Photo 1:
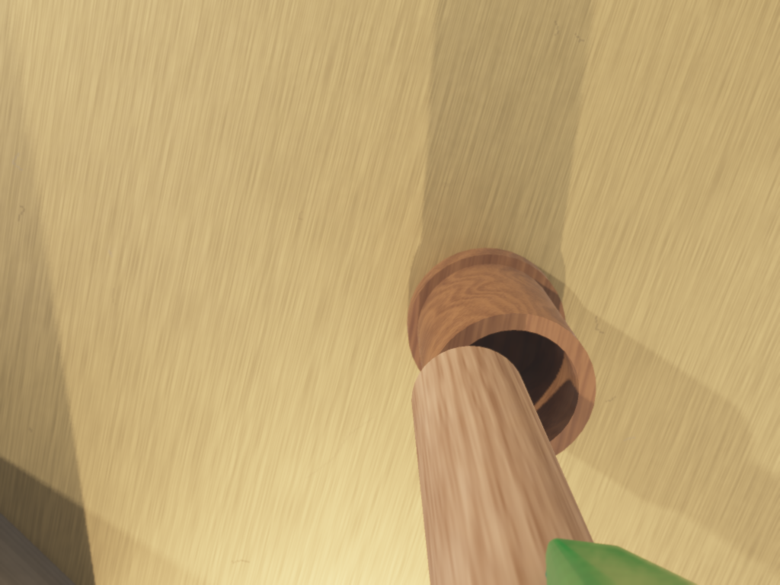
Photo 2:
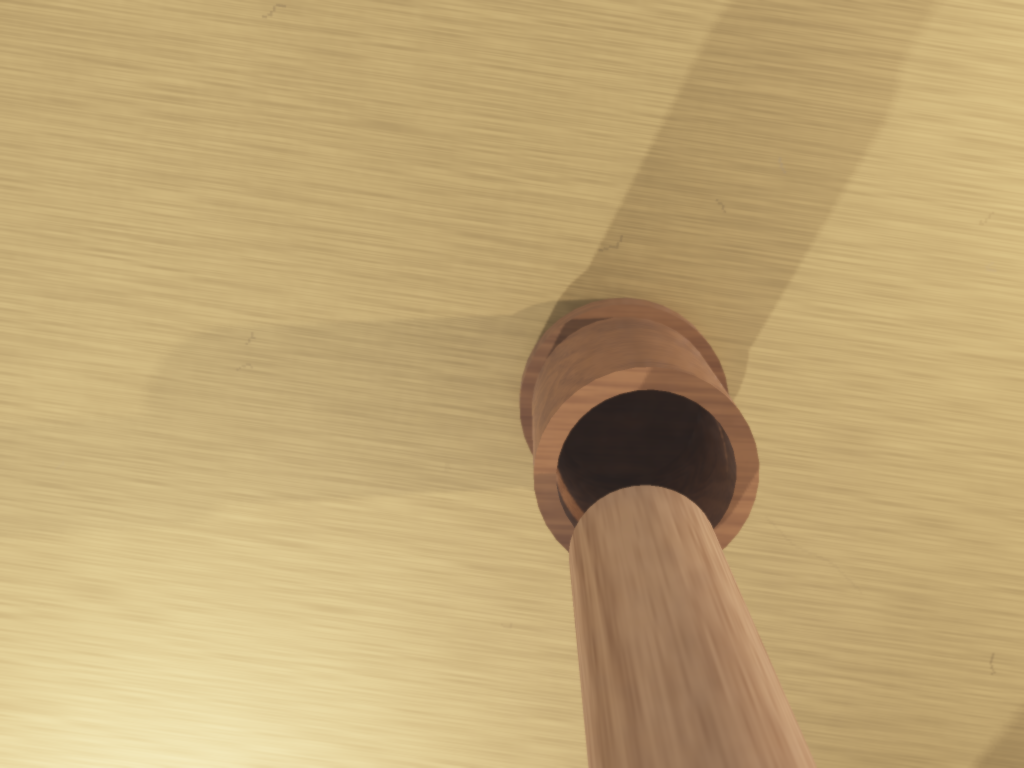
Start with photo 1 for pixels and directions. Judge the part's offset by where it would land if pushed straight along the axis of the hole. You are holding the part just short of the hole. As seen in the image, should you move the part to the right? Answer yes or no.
Yes
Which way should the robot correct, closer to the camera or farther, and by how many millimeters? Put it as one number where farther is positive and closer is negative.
+4 mm
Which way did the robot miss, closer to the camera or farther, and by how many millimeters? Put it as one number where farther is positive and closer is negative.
-4 mm
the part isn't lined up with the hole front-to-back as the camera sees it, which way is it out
forward, toward the camera
